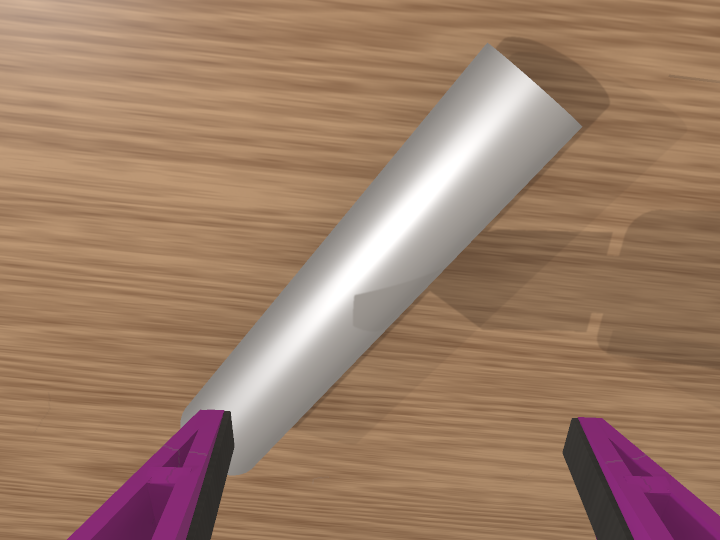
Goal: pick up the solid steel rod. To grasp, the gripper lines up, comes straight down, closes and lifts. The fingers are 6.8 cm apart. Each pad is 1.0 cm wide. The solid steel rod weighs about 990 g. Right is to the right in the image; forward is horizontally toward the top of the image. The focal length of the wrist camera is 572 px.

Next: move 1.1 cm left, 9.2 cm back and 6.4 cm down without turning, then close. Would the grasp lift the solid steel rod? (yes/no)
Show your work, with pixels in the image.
Open fingertips: (262, 484) and (441, 487)
Their height above the table: 1.8 cm
Way in: clear.
Between the pads: nothing. They close 1.1 cm to the side of it.
Answer: no
